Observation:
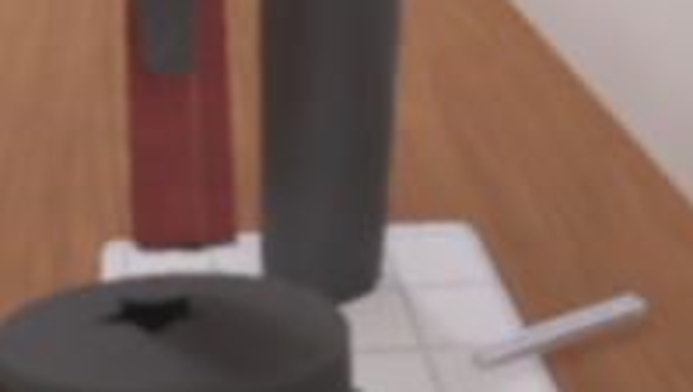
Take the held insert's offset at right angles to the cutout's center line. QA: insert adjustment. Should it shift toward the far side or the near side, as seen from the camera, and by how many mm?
Near side, 6 mm
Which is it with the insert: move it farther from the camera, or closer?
Move it closer to the camera, 6 mm.
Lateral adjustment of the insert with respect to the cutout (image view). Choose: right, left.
Left
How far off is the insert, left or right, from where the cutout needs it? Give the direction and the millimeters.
6 mm right
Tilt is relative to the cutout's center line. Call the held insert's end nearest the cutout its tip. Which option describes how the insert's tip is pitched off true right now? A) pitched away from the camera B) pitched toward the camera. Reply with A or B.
B
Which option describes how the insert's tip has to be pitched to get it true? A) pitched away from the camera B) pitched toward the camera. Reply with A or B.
A
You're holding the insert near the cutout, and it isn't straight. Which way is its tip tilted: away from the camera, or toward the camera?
toward
